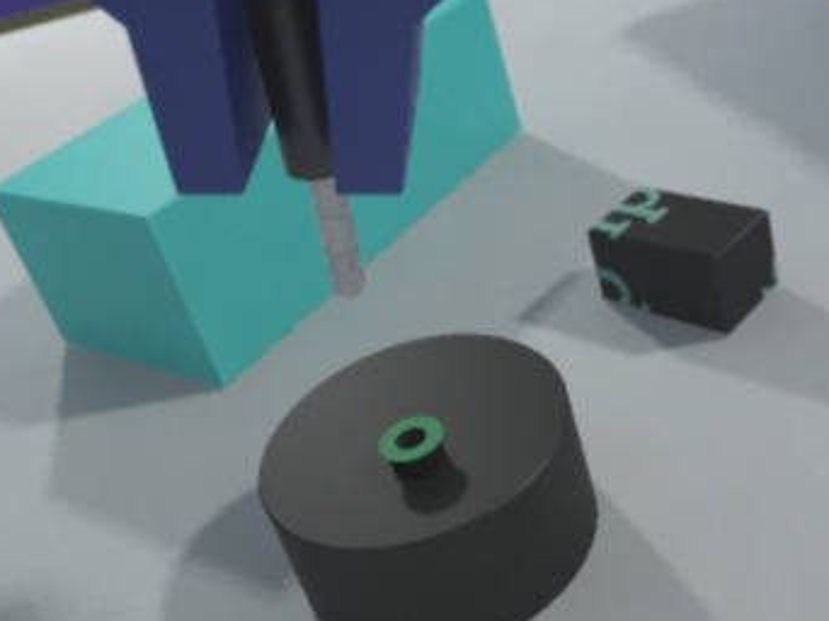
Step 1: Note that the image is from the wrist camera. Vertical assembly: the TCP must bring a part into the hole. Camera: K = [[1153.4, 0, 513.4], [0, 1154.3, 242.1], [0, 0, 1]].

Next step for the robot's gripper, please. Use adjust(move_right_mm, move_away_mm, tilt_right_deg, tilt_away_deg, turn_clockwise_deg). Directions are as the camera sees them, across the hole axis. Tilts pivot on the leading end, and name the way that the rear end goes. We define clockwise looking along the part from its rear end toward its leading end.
adjust(0.6, 0.1, -6, 5, 0)
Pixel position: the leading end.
(351, 291)
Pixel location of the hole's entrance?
(411, 438)
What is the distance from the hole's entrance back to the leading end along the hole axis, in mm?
24
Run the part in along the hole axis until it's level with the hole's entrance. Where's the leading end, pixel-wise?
(406, 440)
